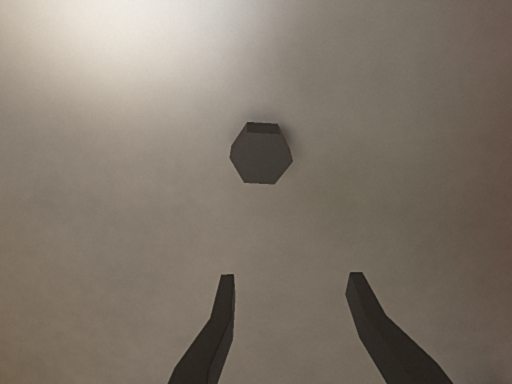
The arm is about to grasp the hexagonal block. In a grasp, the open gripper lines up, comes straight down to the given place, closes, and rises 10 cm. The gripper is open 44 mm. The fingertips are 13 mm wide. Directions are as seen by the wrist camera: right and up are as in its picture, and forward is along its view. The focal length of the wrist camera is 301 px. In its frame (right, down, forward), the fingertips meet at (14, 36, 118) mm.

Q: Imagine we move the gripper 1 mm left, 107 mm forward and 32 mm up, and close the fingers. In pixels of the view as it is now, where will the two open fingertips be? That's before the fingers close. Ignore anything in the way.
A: (243, 198) and (302, 197)

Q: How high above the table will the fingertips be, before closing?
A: 15 mm

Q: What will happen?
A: The fingers miss it, and close on air.

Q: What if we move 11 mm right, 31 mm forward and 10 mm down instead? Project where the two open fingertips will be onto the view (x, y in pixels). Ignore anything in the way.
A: (262, 286) and (351, 285)

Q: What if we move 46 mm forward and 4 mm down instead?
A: (240, 266) and (321, 265)
